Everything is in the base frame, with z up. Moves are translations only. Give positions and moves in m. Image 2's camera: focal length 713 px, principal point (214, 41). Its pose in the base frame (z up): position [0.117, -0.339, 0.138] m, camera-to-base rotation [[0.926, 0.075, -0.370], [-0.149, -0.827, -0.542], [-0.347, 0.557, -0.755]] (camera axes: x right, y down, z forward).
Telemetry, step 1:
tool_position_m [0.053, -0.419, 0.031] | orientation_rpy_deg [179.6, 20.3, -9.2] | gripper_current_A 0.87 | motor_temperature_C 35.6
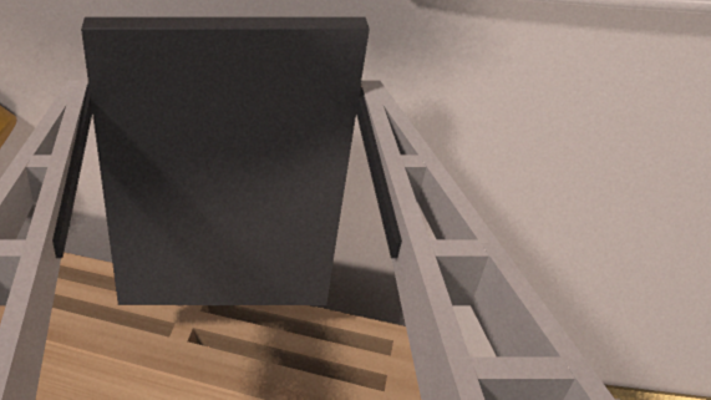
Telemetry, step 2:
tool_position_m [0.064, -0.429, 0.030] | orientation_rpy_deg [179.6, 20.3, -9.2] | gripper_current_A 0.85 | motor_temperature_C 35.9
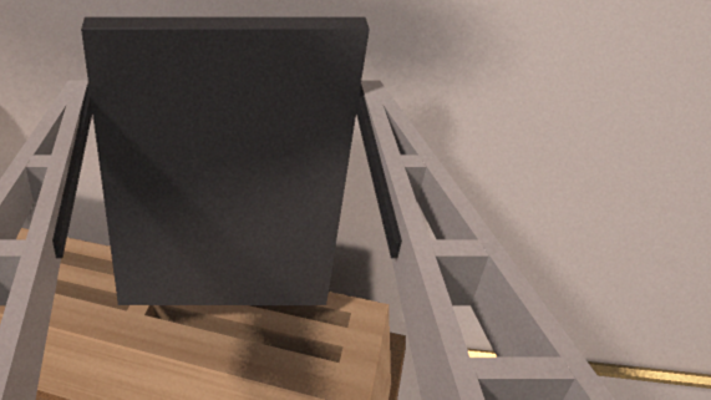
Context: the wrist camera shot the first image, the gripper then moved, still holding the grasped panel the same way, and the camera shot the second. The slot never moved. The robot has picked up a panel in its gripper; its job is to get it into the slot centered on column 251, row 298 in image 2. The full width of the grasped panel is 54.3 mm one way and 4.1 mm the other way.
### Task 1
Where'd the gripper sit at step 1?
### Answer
[0.053, -0.419, 0.031]
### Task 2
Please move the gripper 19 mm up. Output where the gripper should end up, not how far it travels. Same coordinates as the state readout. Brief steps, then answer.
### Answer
Now at [0.064, -0.429, 0.030]
Move by [0.000, 0.000, 0.019]
x: 0.064 + 0.000 = 0.064
y: -0.429 + 0.000 = -0.429
z: 0.030 + 0.019 = 0.049
Answer: [0.064, -0.429, 0.049]
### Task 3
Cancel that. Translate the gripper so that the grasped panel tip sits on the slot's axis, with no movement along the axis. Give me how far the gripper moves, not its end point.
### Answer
[0.004, 0.000, -0.009]
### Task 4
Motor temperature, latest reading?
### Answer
35.9 C
